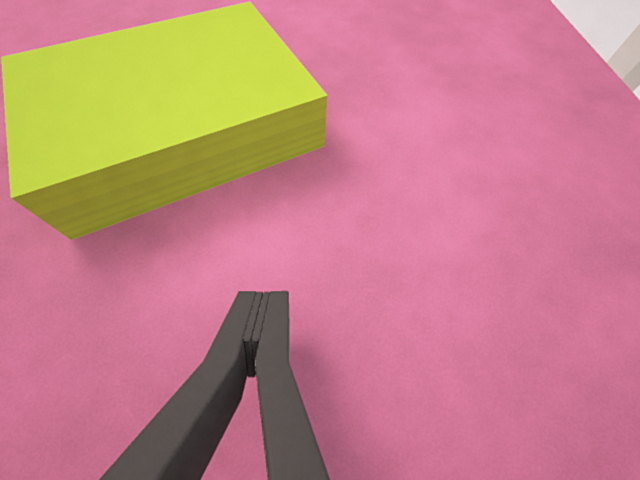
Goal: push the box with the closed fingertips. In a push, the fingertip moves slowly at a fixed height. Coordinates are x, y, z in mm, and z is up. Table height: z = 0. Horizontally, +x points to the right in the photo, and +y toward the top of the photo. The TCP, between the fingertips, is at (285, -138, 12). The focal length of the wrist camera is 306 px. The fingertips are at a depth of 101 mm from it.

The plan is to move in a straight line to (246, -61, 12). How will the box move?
It slides along with almost no turn.

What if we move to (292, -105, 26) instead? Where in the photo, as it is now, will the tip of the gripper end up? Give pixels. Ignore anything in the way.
(288, 202)

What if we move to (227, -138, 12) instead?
(83, 307)
